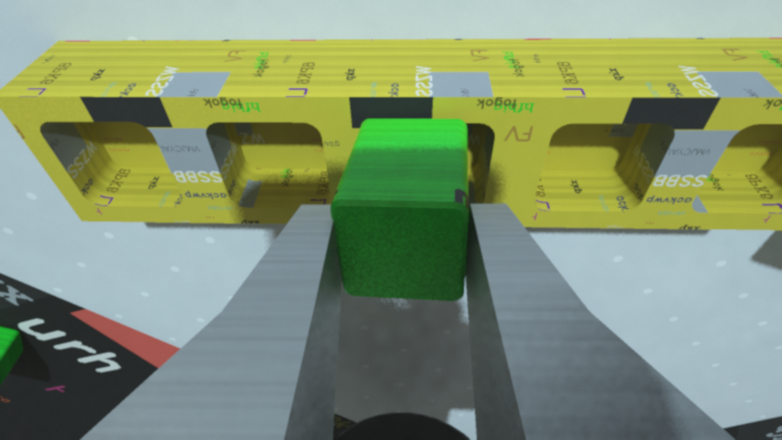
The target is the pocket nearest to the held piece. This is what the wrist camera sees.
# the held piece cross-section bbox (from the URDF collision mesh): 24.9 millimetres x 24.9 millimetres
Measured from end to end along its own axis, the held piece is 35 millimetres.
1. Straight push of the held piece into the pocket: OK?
No. Tilt the held piece's back end 4 degrees right and 8 degrees away from the camera, pivoting on its leading end. Twist it 3 degrees clockwise, as seen from its back end. Shift the held piece 5 mm right and 4 mm away from the camera. Then push it straight in.

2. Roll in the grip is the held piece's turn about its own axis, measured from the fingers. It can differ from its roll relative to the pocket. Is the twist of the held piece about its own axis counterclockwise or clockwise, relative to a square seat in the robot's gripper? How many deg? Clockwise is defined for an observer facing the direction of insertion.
2 degrees counterclockwise

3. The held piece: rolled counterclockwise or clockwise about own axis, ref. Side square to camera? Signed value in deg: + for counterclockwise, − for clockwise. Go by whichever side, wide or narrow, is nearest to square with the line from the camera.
+9

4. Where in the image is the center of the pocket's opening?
(433, 170)

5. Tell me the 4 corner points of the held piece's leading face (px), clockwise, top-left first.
(364, 120), (463, 120), (460, 202), (372, 200)

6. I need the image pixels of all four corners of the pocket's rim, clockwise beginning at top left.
(375, 122), (497, 123), (482, 210), (379, 209)

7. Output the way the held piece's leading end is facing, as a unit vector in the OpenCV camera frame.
[0.12, -0.61, 0.78]

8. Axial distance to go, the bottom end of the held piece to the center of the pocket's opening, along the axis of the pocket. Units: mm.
3 mm

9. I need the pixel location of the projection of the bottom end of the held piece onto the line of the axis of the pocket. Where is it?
(433, 176)

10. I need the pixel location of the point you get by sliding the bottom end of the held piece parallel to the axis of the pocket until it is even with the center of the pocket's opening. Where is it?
(414, 156)

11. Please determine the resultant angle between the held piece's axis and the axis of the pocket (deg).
9
